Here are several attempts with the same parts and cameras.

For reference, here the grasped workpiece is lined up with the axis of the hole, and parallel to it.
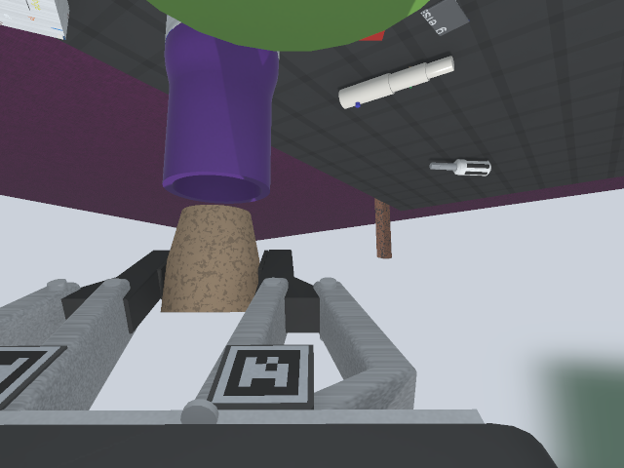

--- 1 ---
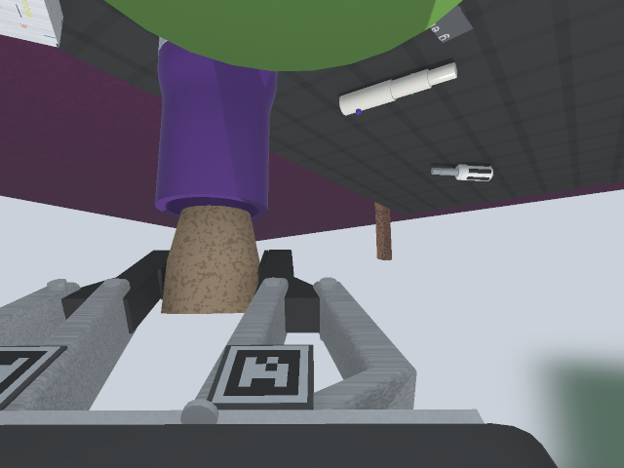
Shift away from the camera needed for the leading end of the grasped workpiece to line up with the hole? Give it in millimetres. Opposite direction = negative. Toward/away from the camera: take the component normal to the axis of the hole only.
-3.8
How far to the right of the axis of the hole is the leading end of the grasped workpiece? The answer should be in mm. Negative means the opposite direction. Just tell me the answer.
1.0
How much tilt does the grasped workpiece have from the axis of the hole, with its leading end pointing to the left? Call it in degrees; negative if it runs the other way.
0
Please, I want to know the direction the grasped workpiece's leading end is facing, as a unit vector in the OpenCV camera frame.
[-0.01, -0.98, 0.17]

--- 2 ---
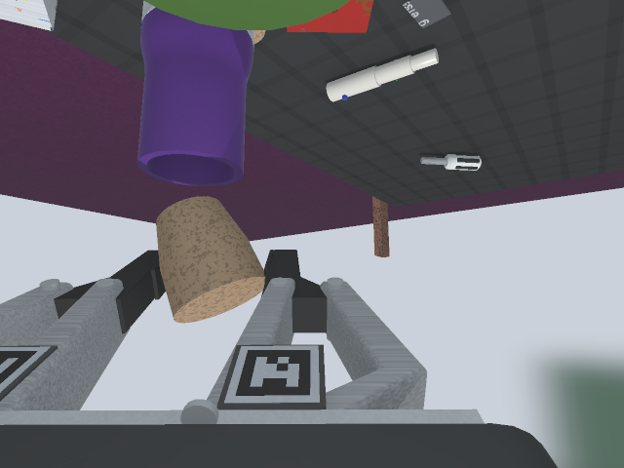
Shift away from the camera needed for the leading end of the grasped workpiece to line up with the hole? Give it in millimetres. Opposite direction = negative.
-0.1
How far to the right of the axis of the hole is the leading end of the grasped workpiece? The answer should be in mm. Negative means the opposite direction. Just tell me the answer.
0.0
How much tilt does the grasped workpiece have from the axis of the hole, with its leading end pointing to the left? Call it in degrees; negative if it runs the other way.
21
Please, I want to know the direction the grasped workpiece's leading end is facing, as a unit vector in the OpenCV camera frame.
[-0.43, -0.85, 0.32]

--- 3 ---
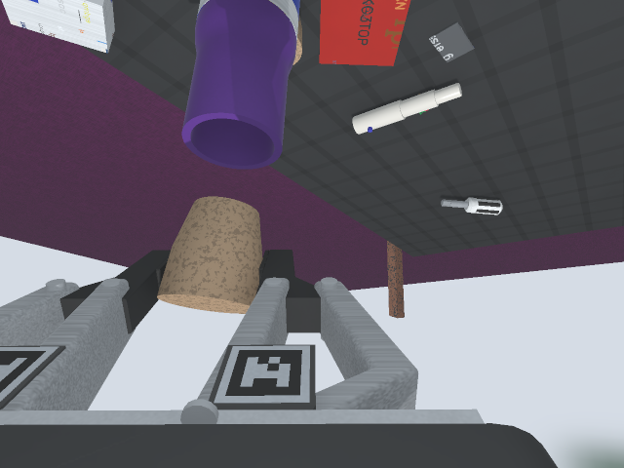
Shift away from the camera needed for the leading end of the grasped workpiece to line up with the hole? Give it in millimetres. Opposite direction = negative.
-2.7
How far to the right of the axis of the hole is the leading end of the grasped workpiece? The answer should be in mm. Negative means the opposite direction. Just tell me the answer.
0.9
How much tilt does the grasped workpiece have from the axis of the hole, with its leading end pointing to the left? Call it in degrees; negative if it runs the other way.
-3
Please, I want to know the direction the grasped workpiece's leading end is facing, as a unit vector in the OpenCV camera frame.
[0.10, -0.93, 0.34]

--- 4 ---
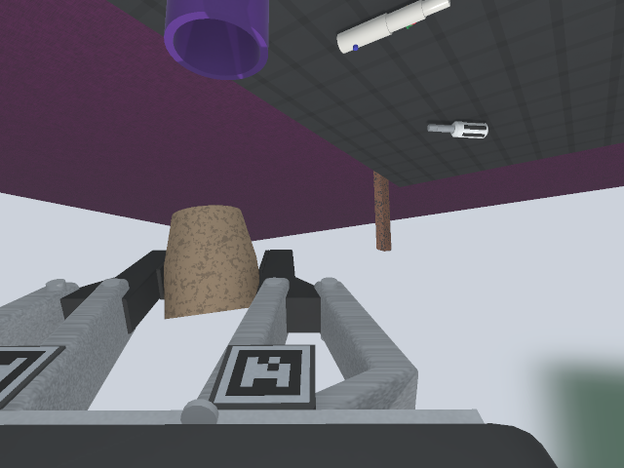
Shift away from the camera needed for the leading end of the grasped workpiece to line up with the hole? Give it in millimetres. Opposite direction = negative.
-5.7
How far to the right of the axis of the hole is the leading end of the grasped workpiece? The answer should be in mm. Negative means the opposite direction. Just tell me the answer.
-0.7
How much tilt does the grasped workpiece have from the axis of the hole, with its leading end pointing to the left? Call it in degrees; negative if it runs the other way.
8
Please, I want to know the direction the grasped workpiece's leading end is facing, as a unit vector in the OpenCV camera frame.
[-0.13, -0.98, 0.16]

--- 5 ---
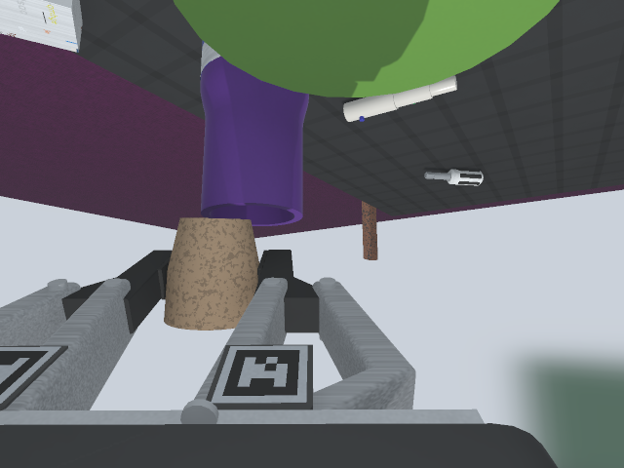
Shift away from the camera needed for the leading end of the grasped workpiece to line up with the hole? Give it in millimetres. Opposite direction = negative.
6.9
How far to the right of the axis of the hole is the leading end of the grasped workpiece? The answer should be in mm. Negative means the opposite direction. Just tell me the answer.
-12.2
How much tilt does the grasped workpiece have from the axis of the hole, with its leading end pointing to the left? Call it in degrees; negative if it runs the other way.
1
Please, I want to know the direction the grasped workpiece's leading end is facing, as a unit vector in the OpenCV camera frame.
[0.02, -1.00, -0.02]

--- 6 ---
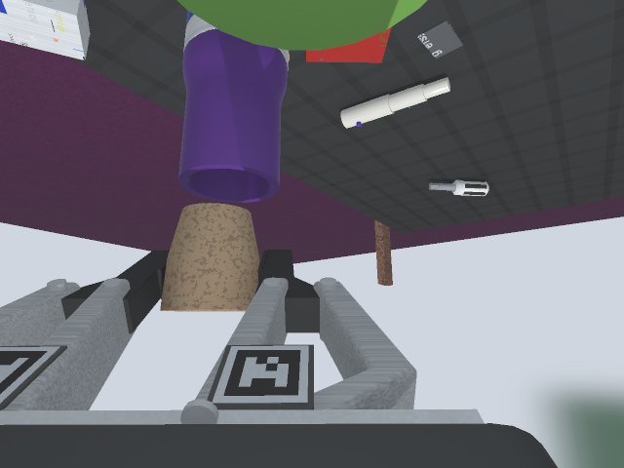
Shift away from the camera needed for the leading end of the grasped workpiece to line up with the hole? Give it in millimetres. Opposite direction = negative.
4.9
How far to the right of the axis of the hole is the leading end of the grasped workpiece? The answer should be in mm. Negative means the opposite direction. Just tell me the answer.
-3.8
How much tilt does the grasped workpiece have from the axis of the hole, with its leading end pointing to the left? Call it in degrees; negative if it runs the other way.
1
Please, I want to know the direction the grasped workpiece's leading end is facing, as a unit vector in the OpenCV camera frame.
[0.00, -0.98, 0.22]

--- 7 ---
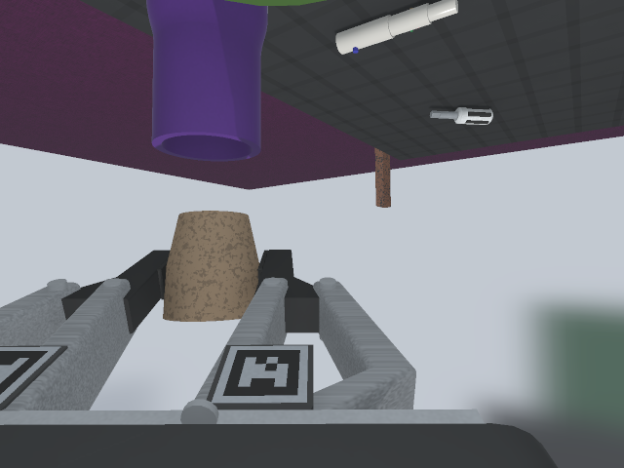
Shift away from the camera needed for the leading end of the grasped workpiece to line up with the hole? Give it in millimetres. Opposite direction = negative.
2.3
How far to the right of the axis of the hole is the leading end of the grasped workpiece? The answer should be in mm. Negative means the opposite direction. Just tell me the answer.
2.2
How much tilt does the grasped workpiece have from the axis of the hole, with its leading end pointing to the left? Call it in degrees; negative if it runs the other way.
0
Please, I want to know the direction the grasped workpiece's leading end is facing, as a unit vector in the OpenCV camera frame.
[-0.02, -1.00, 0.09]
